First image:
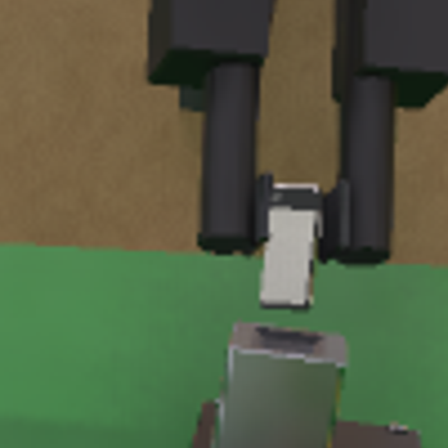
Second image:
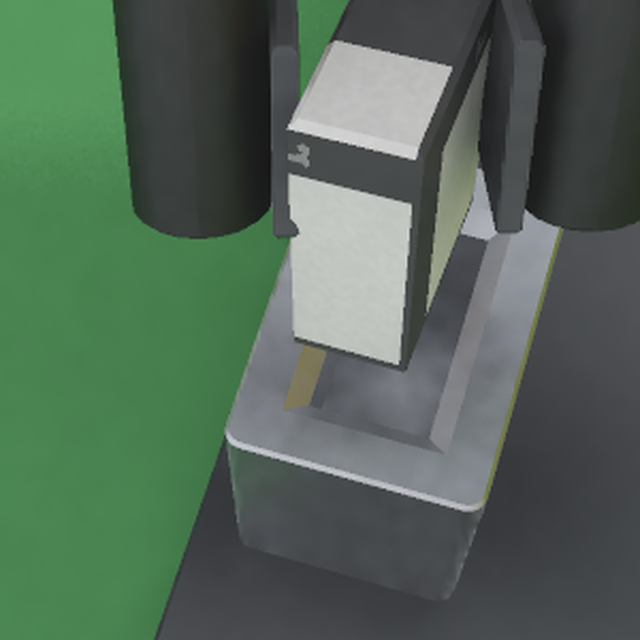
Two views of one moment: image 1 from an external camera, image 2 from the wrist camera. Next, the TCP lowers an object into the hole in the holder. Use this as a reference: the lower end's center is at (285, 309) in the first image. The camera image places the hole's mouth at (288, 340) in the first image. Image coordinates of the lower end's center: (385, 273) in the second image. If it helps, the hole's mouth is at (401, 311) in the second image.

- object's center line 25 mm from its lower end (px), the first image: (298, 194)
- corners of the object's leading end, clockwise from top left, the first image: (262, 308), (267, 307), (308, 310), (304, 311)
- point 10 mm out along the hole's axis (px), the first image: (296, 296)
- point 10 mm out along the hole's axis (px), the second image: (409, 256)
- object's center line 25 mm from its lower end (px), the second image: (398, 55)
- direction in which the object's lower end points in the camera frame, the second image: [0.05, 0.47, 0.88]
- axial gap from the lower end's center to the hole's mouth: 7 mm
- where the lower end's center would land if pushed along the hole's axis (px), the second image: (381, 310)
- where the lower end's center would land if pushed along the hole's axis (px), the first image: (280, 340)
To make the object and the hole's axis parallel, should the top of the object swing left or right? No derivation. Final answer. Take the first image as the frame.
right
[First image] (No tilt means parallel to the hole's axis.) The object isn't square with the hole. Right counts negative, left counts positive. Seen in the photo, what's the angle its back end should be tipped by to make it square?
-4°
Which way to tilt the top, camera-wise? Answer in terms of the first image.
Toward the camera.
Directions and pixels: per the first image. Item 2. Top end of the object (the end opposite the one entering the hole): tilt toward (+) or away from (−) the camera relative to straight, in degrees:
-9°
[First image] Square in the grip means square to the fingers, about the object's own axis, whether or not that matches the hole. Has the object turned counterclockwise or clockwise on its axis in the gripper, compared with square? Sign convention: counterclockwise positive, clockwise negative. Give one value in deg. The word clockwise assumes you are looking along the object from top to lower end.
-21
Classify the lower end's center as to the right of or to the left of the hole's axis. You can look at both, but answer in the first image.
left
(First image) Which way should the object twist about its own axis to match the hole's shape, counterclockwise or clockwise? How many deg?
counterclockwise, 3 degrees
